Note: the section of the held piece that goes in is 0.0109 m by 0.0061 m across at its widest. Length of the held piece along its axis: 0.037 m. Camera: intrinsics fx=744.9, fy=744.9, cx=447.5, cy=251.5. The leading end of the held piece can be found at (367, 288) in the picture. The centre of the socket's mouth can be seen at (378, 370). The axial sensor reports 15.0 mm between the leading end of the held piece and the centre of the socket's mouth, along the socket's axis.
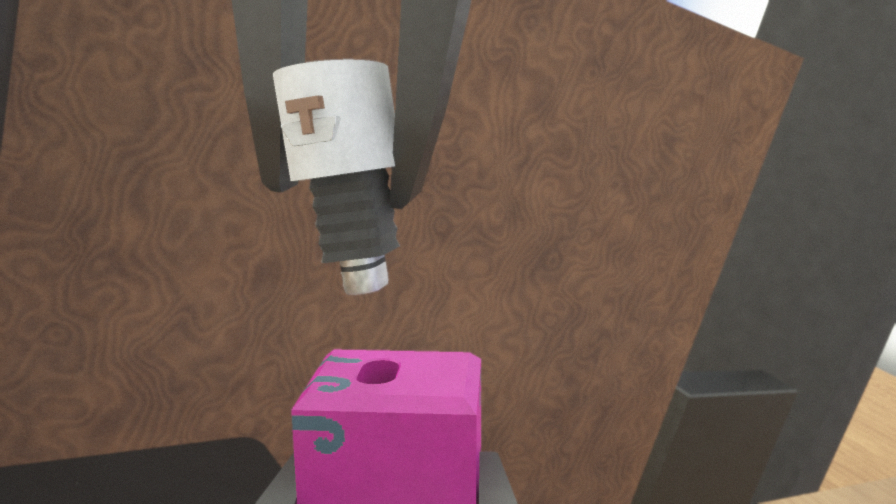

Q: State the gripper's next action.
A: Swing the held piece's tail end 7 degrees right and 7 degrees towards the camera, pivoting on its leading end. Turn it 7 degrees counterclockwise, as seen from its tail end. Shift the held piece 1.5 mm right. Then push it straight in.
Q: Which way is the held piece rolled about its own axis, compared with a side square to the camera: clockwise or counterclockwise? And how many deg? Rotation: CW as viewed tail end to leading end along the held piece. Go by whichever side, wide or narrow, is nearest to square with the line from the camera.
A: clockwise, 19 degrees
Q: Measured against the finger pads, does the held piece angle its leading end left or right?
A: right
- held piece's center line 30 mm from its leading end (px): (339, 113)
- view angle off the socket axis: 68 degrees
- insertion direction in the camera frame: [0.01, 0.97, 0.23]
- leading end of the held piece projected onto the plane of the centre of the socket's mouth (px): (370, 369)
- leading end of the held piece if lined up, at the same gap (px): (375, 288)
